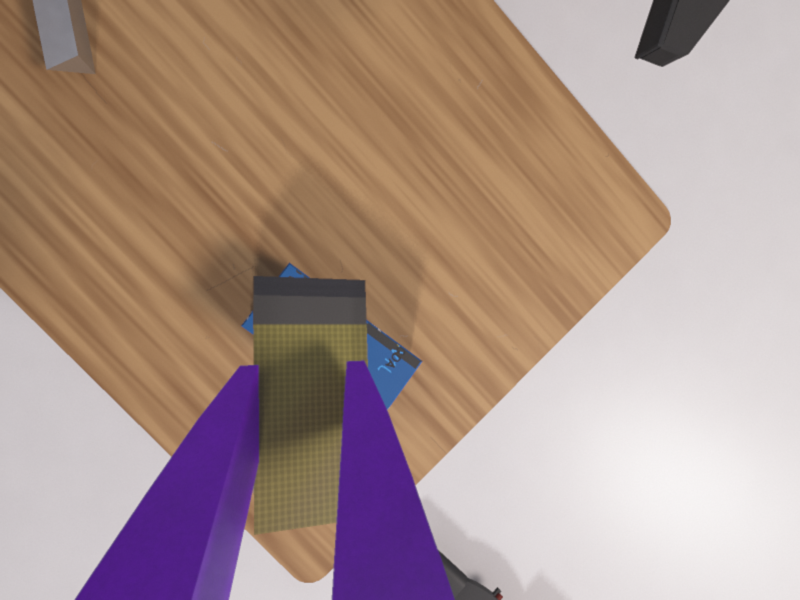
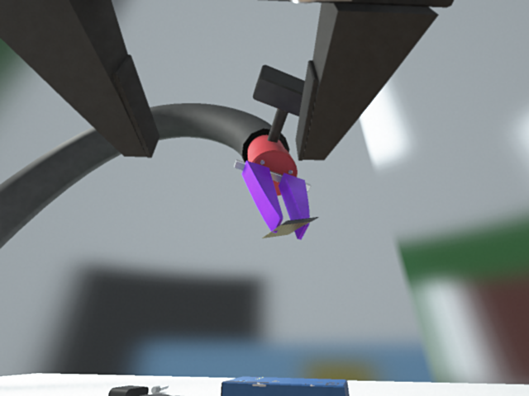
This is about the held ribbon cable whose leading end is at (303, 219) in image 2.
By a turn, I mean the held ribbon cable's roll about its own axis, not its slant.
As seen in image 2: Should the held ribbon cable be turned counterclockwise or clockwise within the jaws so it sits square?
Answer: Clockwise

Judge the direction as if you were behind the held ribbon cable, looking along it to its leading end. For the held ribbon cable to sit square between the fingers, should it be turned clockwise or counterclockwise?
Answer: Counterclockwise
